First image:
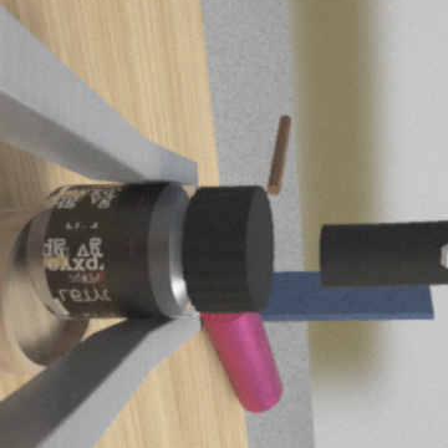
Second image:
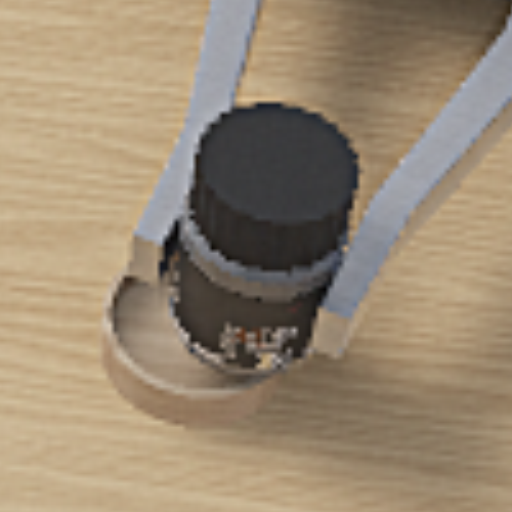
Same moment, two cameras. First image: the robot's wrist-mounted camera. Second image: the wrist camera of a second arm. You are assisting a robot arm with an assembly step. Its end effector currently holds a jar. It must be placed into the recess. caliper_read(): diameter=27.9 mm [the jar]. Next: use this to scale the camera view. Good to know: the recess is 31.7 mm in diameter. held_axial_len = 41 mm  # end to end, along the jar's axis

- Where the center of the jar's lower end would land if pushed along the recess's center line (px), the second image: (244, 327)
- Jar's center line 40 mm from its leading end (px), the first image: (254, 248)
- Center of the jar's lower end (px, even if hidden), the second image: (246, 319)
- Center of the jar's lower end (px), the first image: (62, 251)

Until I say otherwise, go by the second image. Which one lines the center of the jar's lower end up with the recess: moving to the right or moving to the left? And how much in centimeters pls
Left, 0.8 cm
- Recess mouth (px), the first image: (57, 289)
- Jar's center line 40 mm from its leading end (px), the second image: (277, 166)
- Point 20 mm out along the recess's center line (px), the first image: (152, 288)
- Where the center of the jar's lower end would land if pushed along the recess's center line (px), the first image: (52, 251)
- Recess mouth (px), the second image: (198, 317)

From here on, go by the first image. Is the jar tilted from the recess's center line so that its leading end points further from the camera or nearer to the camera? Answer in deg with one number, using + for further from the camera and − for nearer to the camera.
0

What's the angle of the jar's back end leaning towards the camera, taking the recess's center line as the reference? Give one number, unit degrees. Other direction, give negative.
0
